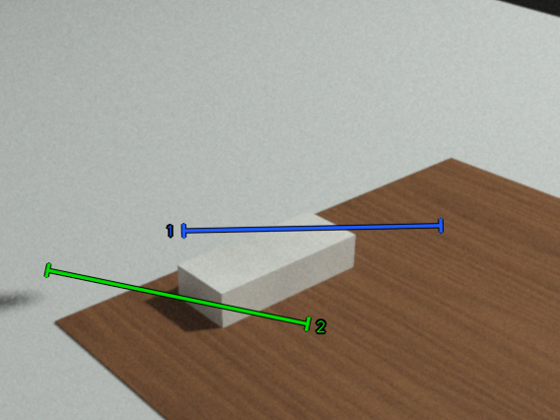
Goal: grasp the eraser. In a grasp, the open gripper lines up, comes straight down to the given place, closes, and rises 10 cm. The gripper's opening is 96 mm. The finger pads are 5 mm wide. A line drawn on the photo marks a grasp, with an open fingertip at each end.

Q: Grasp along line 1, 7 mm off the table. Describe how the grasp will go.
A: It slips out as the fingers close.
